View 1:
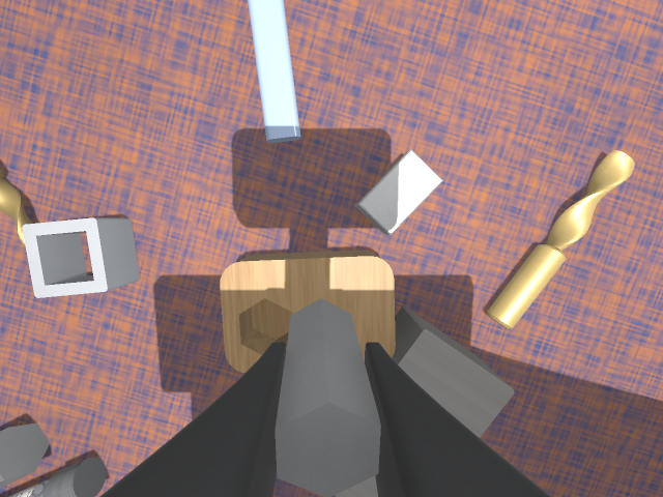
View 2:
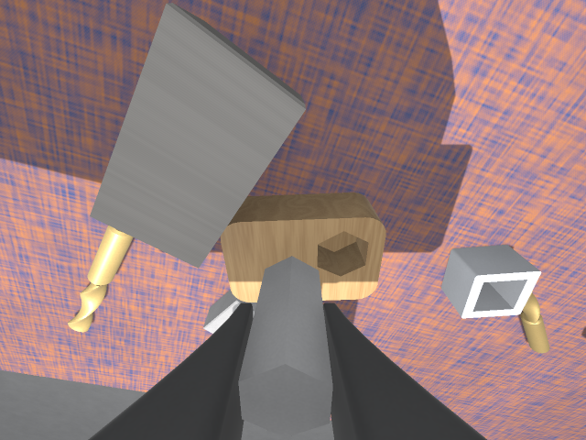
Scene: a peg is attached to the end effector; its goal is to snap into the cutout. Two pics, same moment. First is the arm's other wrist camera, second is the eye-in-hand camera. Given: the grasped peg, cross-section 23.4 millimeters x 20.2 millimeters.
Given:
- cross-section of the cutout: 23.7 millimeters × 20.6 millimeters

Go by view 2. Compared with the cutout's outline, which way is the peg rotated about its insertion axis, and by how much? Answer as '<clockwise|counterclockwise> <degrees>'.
clockwise 2
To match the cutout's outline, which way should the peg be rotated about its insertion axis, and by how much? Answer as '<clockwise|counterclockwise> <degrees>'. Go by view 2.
counterclockwise 2
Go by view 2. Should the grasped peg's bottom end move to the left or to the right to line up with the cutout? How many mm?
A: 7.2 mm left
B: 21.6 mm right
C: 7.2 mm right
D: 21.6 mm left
B
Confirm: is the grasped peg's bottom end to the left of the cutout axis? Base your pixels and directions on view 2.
yes
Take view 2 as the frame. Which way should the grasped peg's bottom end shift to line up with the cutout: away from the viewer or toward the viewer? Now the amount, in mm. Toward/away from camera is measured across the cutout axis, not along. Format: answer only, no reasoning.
toward, 0.4 mm
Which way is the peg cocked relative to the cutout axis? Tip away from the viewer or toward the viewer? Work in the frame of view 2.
away
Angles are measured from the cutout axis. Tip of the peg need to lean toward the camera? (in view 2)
Yes
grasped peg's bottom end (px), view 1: (321, 329)
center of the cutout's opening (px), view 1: (266, 328)
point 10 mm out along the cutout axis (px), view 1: (261, 338)
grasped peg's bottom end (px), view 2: (291, 282)
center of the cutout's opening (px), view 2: (342, 255)
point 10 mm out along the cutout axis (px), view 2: (346, 271)
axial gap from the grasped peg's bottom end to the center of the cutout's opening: 12.0 mm
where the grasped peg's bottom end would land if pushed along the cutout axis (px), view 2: (291, 262)
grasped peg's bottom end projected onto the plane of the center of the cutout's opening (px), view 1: (321, 318)
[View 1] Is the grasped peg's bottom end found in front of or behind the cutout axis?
in front
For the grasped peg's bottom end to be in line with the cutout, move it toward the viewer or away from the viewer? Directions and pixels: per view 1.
away
